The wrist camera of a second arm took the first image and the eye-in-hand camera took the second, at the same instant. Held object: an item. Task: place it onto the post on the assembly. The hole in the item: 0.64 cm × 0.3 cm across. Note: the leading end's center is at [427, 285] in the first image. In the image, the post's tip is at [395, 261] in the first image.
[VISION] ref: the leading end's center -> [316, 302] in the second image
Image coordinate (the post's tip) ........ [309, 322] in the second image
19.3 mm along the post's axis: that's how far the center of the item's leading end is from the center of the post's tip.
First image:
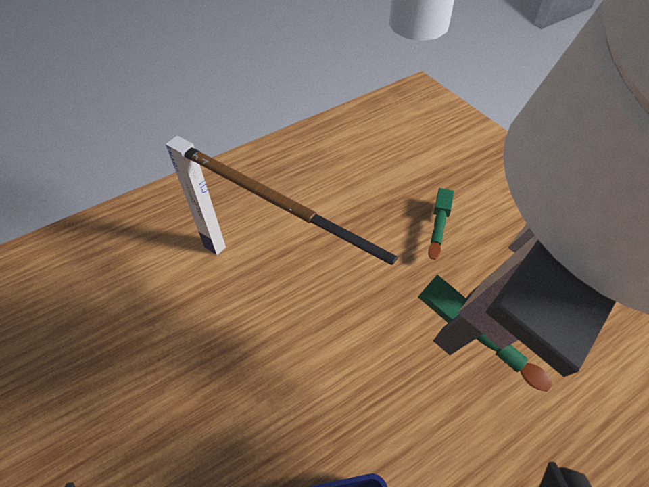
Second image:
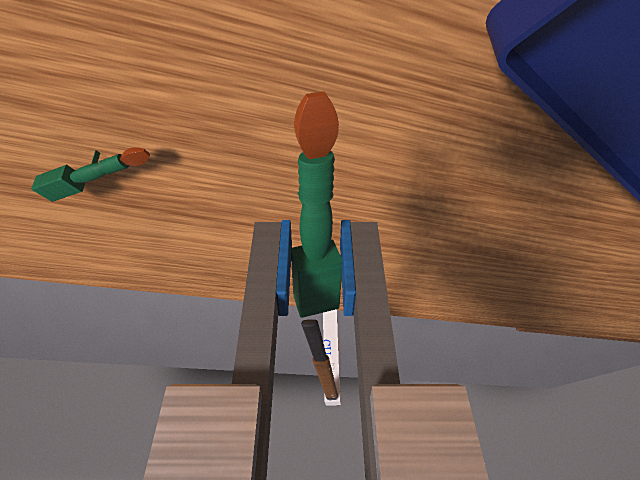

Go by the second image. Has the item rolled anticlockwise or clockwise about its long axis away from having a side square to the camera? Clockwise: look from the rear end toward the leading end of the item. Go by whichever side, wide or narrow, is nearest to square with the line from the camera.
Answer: Anticlockwise
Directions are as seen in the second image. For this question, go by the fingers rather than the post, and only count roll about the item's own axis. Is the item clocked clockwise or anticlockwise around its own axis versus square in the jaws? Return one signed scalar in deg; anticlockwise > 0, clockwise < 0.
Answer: 16
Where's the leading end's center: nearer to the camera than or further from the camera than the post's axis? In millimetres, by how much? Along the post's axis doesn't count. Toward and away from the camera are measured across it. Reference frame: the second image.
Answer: 1.2 mm nearer
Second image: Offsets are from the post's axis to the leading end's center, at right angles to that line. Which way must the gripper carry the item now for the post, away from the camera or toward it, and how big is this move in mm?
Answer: Away from the camera, 1.2 mm.
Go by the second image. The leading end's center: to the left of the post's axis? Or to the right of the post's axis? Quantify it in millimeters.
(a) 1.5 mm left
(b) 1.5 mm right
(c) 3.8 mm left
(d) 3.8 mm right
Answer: d
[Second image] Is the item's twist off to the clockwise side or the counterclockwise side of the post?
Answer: counterclockwise
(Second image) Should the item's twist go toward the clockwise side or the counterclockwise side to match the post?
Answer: clockwise
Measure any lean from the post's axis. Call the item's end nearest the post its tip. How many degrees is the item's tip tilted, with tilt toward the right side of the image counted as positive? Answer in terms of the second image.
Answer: -8°
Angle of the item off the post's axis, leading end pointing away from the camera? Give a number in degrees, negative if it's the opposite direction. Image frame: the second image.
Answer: -13
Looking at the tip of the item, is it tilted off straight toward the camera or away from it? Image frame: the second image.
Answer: Toward
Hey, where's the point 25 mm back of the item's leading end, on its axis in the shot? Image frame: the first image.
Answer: [470, 322]
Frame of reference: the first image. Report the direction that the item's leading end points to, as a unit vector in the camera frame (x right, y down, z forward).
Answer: [-0.74, -0.64, 0.21]
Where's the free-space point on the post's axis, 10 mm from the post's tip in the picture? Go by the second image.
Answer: [306, 312]
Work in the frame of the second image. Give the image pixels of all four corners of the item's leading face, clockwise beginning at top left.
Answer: [292, 295], [331, 286], [340, 309], [300, 318]
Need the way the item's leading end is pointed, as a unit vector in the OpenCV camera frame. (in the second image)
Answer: [0.00, 0.70, 0.72]
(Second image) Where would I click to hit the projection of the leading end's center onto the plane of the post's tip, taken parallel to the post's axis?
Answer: [321, 322]
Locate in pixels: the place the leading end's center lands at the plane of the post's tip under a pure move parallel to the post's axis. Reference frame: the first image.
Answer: [391, 266]
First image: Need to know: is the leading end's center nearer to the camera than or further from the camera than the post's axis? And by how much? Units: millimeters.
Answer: 2.4 mm nearer
